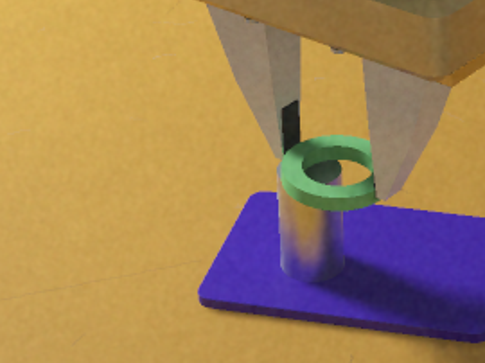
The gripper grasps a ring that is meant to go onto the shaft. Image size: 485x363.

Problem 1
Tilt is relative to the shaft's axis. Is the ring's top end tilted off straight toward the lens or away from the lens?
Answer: Toward the lens, 2.0 degrees.
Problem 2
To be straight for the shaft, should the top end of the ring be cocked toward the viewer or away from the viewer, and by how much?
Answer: Away from the viewer, 2.0°
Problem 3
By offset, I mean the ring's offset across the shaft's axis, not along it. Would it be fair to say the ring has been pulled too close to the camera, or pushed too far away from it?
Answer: pulled
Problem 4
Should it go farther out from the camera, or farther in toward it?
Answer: Farther out from the camera, 8.4 mm.
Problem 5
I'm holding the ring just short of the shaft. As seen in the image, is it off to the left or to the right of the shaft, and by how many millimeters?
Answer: To the right, 9.1 mm
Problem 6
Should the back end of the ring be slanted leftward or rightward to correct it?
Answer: It should be slanted leftward.
